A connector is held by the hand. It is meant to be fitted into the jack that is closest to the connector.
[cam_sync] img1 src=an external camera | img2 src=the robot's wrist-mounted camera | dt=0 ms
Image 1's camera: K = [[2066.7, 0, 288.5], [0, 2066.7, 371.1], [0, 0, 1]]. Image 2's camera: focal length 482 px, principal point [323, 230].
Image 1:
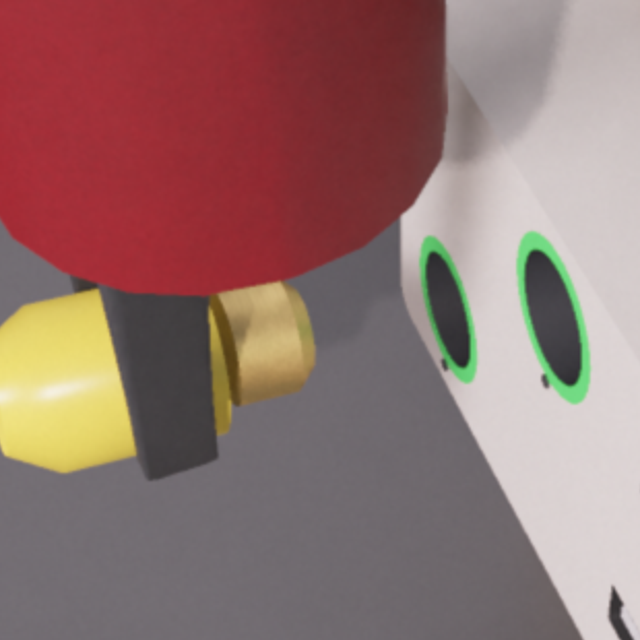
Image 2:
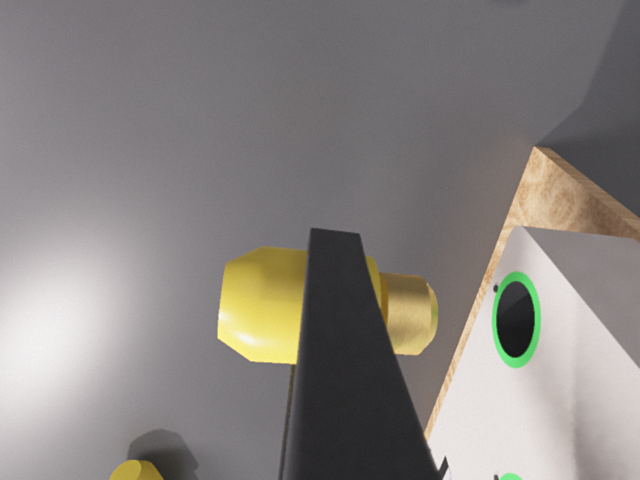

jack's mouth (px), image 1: [448, 309]
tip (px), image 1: [301, 328]
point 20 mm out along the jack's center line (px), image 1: [316, 346]
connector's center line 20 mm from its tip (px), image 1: [164, 360]
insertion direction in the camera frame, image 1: [0.94, -0.26, 0.20]
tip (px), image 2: [427, 315]
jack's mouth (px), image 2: [514, 319]
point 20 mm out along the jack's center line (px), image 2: [430, 311]
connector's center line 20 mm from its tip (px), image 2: [337, 308]
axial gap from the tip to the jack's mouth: 21.8 mm
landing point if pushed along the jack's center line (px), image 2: [521, 324]
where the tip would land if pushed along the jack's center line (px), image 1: [445, 289]
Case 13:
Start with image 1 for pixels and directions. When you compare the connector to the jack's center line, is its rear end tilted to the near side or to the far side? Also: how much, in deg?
near side, 1 degree
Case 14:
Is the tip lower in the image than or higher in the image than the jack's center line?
higher
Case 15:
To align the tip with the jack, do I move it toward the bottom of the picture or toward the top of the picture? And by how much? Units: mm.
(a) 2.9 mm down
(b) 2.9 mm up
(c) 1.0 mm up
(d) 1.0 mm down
a
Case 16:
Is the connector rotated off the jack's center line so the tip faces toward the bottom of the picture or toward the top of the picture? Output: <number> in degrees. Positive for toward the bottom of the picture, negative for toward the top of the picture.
+2
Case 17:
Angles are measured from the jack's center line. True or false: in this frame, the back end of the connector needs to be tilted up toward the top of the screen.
False
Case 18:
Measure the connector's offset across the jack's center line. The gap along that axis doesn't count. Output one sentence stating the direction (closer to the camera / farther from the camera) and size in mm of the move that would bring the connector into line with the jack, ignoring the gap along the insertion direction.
Move it 1.6 mm farther from the camera.
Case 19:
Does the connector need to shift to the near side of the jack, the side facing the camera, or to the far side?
far
